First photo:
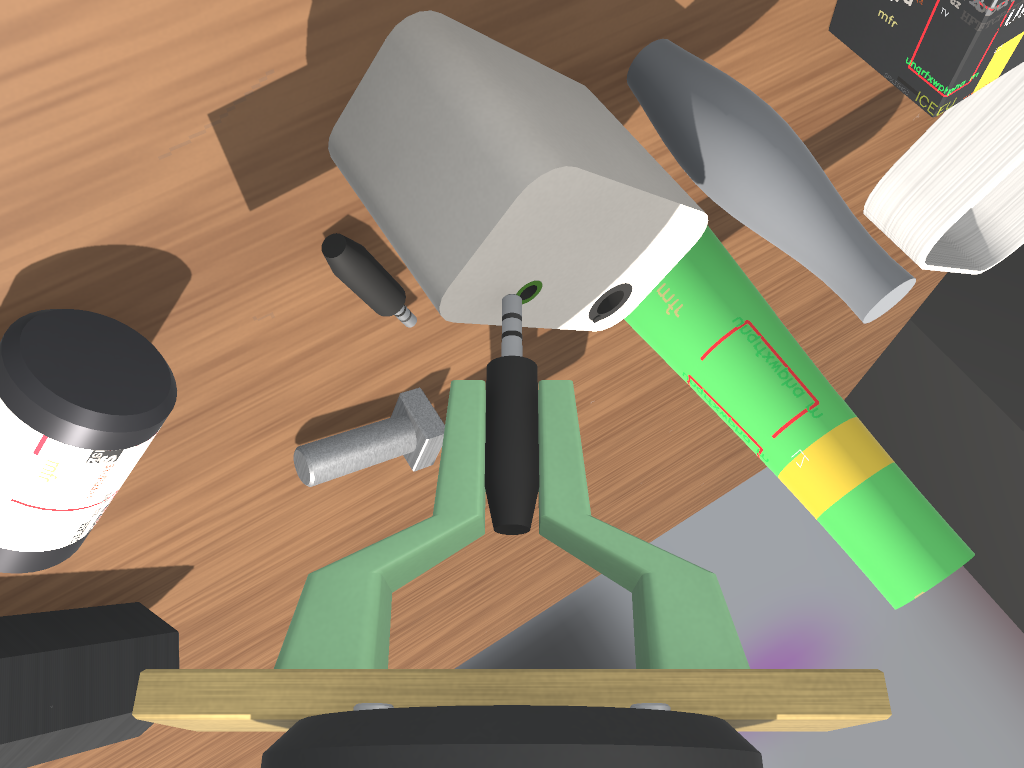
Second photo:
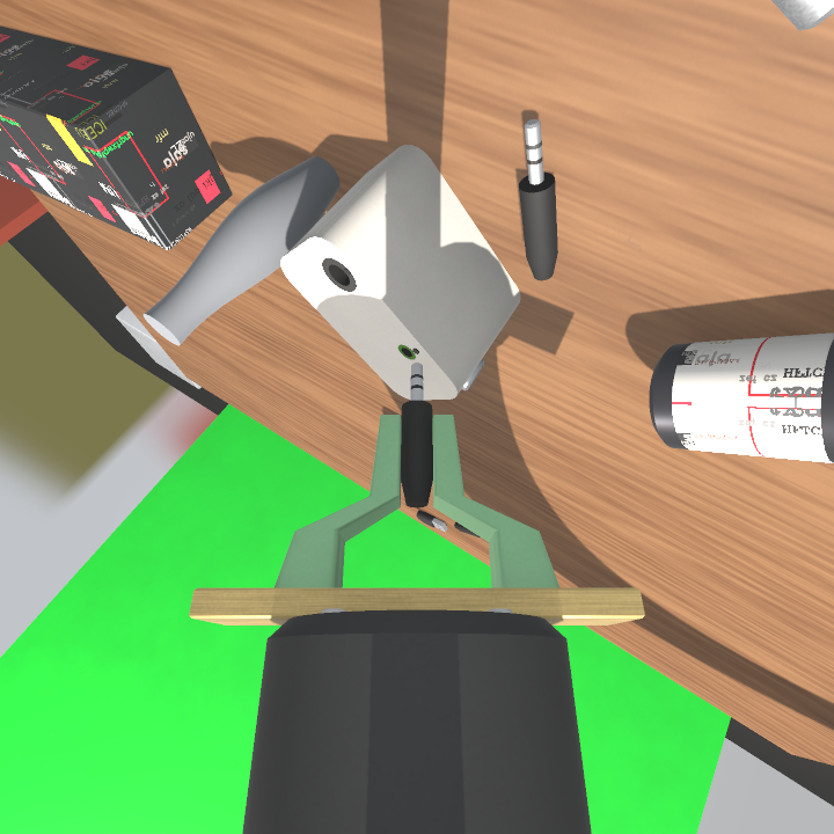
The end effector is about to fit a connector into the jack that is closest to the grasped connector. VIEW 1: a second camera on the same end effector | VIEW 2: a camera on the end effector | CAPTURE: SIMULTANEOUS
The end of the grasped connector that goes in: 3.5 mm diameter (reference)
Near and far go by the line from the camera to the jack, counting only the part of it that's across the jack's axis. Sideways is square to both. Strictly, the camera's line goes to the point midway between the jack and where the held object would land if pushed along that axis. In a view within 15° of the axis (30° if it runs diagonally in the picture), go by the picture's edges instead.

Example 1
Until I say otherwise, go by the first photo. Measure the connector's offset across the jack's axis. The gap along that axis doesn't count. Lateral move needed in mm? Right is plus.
3 mm

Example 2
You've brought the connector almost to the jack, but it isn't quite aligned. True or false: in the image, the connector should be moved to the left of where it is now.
False

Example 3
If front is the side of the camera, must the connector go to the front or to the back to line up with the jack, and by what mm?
To the back, 4 mm.

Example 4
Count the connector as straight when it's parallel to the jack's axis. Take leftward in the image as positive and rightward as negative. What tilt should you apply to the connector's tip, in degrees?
30.3°
